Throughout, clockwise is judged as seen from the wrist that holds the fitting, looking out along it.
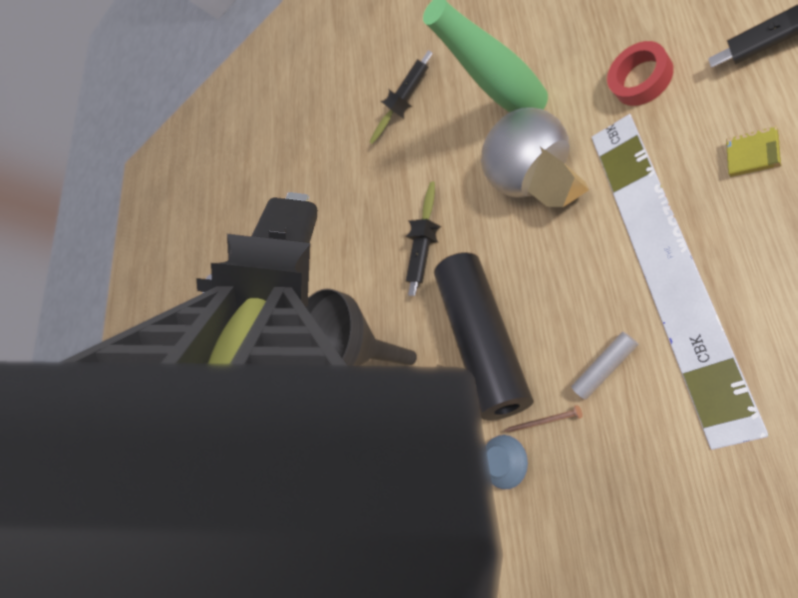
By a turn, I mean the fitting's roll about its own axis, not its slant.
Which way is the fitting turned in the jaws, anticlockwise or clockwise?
clockwise

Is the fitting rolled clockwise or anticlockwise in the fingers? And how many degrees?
clockwise, 7 deg
